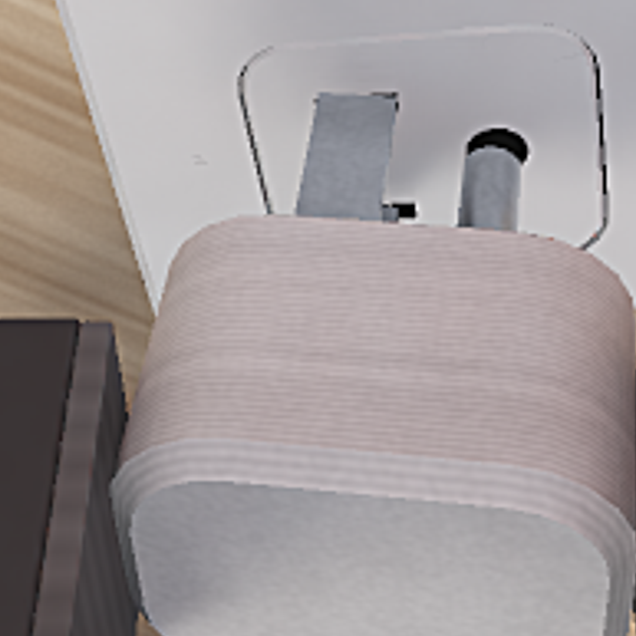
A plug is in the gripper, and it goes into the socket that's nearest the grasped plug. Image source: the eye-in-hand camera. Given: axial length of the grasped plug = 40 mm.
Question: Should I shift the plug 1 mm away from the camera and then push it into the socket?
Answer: Not yet. Tilt the plug's rear end 4° right, pivoting on its tip. Twist it 6° counterclockwise, as seen from its rear end. Then make that move, and slide it straight in.

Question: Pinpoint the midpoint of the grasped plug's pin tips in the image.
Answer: (421, 158)

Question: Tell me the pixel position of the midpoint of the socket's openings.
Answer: (427, 156)

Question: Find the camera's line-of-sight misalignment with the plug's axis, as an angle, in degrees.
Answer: 45°

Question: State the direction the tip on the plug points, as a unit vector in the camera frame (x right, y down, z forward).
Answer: [0.14, -0.62, 0.77]

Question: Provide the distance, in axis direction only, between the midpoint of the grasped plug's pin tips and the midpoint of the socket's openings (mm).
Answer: 2 mm

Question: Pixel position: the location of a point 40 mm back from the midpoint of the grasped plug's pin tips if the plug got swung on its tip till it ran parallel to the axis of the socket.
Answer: (412, 591)

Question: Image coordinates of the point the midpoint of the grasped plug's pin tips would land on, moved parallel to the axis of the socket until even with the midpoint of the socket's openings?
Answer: (421, 143)
